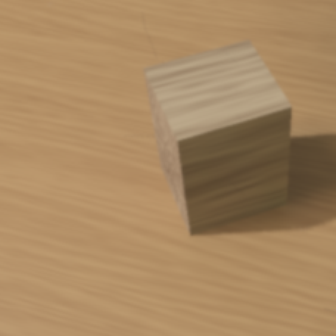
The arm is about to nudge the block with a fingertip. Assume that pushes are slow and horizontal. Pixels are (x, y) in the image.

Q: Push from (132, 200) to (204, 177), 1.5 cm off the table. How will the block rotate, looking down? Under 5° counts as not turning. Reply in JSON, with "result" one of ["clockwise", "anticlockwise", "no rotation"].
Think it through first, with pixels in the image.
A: In the image, it goes mostly right.
The center of mass is at (218, 140). Projected to the push's height, it's at (220, 158).
The push's line passes below the center of mass.
Pushing right, below the center of mass, turns it counterclockwise.
Answer: {"result": "anticlockwise"}
